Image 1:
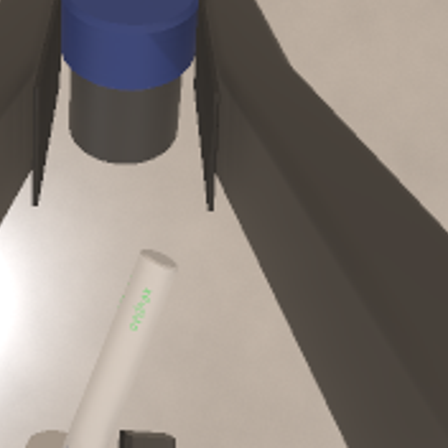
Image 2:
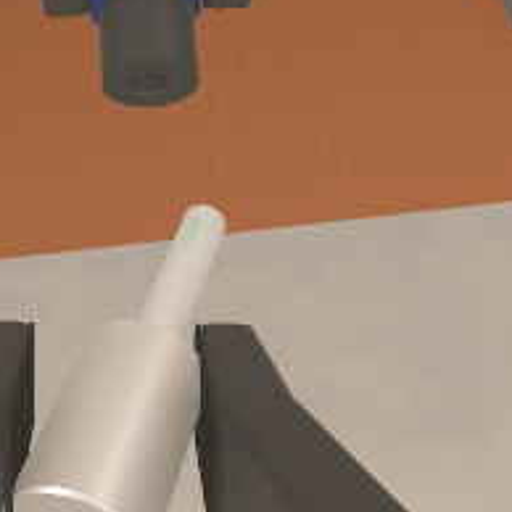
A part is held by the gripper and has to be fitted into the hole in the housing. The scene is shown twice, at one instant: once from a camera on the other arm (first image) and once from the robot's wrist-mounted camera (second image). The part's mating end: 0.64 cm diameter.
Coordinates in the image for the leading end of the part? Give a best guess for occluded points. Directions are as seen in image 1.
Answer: [160, 257]

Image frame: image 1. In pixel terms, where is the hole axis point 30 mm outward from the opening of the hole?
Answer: [115, 271]

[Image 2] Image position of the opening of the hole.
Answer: [150, 84]

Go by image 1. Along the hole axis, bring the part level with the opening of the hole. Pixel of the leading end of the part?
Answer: [170, 134]

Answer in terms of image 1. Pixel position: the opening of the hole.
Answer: [123, 124]

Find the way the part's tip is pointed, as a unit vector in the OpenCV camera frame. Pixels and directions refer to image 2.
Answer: [0.30, -0.54, 0.78]

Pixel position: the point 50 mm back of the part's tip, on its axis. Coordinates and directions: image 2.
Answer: [100, 476]

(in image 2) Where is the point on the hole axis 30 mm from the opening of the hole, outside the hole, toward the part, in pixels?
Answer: [161, 259]

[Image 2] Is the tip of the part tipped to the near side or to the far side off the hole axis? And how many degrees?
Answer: far side, 33°

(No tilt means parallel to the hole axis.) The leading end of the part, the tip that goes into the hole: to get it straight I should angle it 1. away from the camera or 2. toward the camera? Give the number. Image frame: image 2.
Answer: 2

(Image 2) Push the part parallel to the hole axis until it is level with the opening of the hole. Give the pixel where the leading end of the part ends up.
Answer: [193, 77]

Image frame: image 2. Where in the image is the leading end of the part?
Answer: [205, 221]

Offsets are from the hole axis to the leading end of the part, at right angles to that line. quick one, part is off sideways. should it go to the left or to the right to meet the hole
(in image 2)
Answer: to the left

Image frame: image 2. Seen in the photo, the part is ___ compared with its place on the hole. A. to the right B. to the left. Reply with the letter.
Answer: A

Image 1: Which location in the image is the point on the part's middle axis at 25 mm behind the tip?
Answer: [97, 416]

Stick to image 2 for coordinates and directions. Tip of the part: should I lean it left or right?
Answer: Left.
